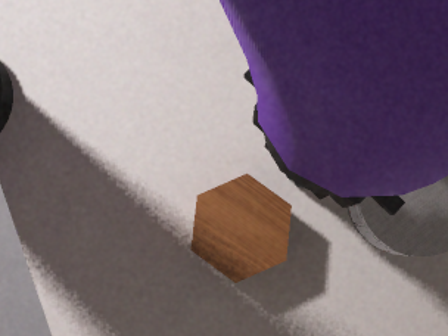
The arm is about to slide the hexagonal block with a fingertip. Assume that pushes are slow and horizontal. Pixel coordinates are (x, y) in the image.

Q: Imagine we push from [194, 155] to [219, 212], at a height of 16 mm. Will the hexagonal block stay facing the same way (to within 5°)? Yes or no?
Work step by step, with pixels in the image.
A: In the image, it goes mostly down.
The center of mass is at [241, 228].
The push's line passes left of the center of mass.
Pushing down, left of the center of mass, turns it counterclockwise.
Answer: No
